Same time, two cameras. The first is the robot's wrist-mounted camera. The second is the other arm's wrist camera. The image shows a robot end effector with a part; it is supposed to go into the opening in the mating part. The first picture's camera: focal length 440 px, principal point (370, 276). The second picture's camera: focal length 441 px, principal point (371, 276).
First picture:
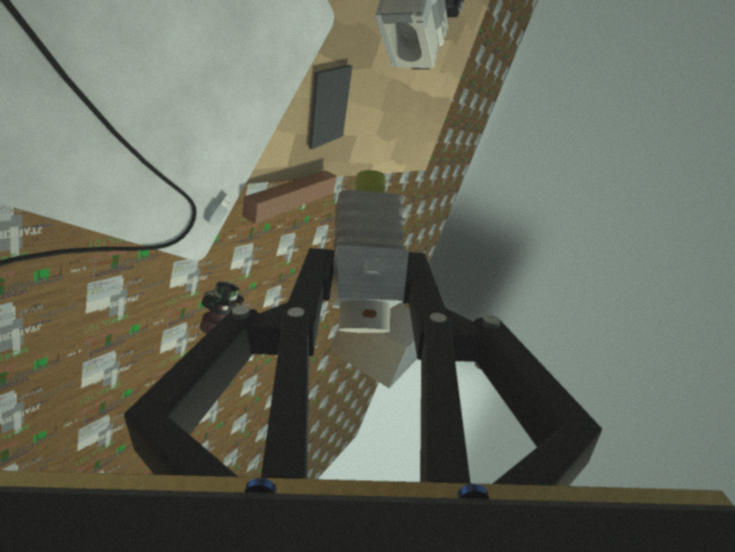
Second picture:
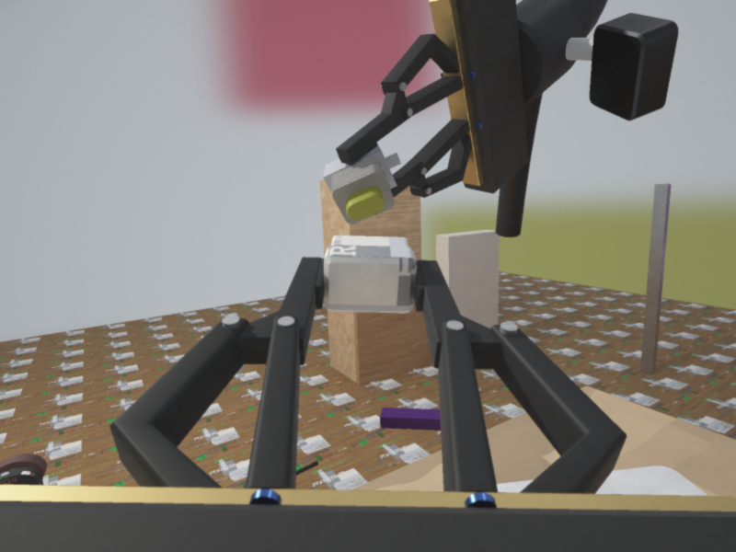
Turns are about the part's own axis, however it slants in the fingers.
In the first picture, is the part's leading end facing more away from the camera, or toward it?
Away
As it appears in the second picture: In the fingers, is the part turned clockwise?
No
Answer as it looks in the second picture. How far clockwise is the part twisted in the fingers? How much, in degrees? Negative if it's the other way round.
-6
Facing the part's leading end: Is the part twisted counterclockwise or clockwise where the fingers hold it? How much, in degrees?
6 degrees counterclockwise
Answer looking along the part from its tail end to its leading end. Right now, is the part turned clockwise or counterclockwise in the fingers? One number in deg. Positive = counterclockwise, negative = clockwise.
-6
